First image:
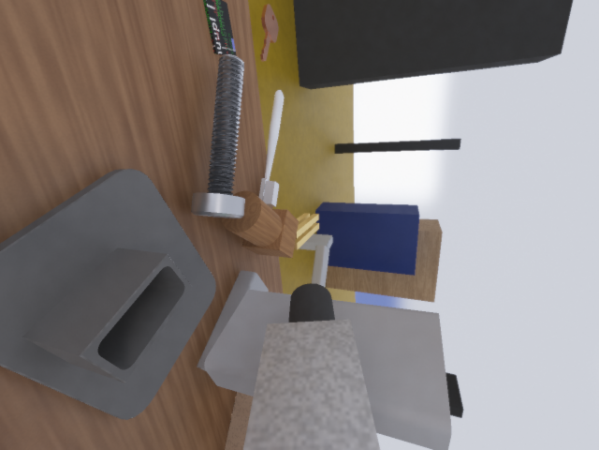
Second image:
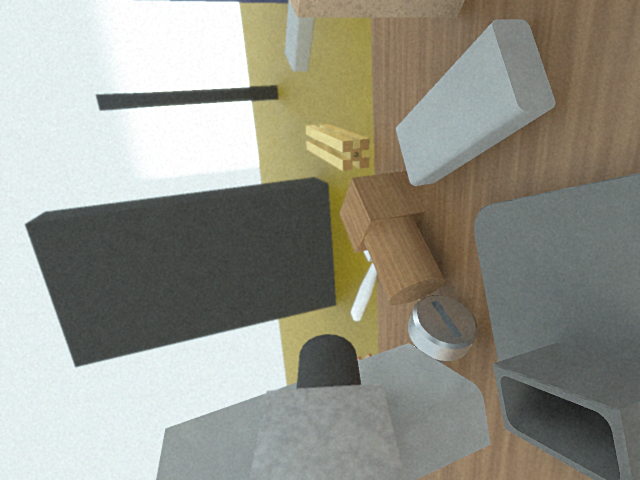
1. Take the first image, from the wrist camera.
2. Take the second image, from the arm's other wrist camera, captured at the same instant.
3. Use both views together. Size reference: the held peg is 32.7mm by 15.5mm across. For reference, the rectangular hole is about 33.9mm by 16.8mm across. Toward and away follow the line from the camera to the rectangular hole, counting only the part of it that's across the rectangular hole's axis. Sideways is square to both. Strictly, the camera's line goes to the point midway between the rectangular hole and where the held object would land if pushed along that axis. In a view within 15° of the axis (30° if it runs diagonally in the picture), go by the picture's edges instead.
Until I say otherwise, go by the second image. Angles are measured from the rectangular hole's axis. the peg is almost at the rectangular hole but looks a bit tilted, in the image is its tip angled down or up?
its tip is angled up.
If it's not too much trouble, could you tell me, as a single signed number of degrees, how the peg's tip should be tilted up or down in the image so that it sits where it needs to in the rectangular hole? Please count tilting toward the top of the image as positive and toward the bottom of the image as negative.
-3°
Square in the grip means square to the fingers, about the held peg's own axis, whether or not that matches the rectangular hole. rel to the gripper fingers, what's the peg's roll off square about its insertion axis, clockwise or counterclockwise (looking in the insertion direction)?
counterclockwise
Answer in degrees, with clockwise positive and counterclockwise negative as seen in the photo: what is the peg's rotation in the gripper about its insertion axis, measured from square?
-14°
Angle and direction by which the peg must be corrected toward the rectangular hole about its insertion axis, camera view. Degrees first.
7° counterclockwise
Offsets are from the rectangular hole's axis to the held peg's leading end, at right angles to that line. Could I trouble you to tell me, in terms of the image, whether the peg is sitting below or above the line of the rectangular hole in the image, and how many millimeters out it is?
Above, 16.2 mm
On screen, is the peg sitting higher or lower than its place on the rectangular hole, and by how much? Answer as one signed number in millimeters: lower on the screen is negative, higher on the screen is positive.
+16.2 mm
